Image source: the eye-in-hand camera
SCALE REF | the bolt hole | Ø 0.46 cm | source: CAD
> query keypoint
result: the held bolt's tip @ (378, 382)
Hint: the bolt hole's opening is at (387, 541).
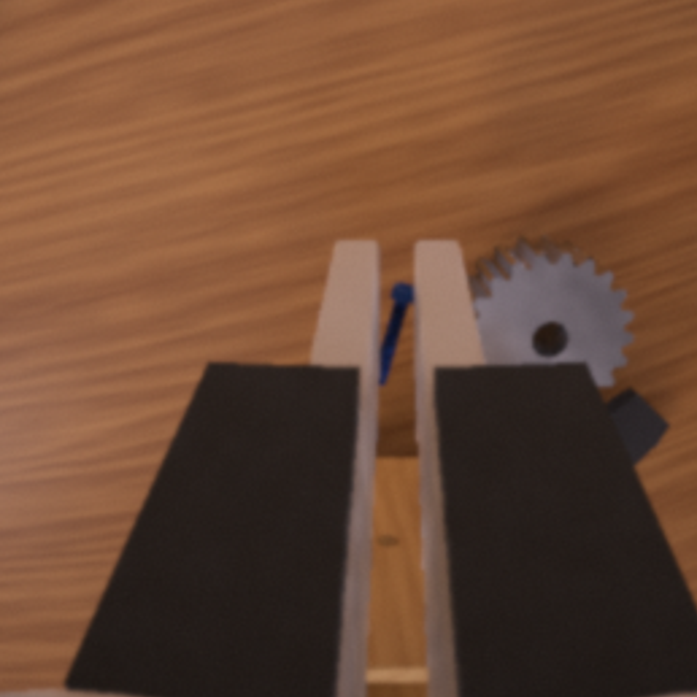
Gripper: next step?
Swing the held bolt's rear end 11 degrees left and 5 degrees to the far side, pivoting on its tip. Shift the held bolt 4 mm right and 3 mm to the near side. Then guide it straight in.
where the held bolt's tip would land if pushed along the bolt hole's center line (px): (370, 531)
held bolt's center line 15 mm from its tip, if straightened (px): (382, 309)
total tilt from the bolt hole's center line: 13 degrees
